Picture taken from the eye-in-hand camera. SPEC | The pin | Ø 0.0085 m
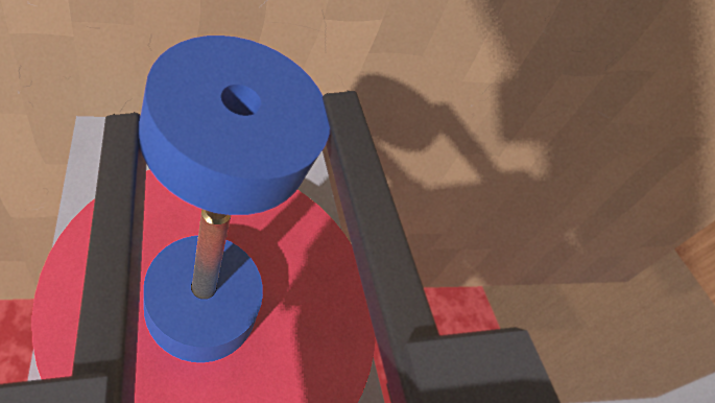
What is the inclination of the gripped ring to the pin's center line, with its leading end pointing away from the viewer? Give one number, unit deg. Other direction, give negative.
3

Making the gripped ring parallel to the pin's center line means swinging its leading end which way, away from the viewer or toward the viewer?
toward

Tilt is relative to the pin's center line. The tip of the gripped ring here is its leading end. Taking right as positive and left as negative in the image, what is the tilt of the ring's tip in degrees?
-8°

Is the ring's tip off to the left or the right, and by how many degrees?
The left, 8°

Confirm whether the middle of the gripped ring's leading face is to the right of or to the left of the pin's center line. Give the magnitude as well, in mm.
left, 0.6 mm

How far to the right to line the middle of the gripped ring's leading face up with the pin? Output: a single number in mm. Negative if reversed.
0.6

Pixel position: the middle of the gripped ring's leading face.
(225, 139)

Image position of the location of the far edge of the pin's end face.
(218, 200)

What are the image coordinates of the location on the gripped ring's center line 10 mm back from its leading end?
(236, 112)

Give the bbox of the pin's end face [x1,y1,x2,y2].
[205, 200, 228, 219]

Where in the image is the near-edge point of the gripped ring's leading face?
(213, 212)

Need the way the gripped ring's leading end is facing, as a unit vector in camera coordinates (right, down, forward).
[-0.26, 0.61, 0.74]

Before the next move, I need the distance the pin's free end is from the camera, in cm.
14.6 cm

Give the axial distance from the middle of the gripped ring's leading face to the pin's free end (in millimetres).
29.4 mm

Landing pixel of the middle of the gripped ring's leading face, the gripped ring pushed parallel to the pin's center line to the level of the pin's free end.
(214, 209)

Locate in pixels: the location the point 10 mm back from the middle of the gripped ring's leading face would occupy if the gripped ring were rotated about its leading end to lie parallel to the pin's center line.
(230, 110)
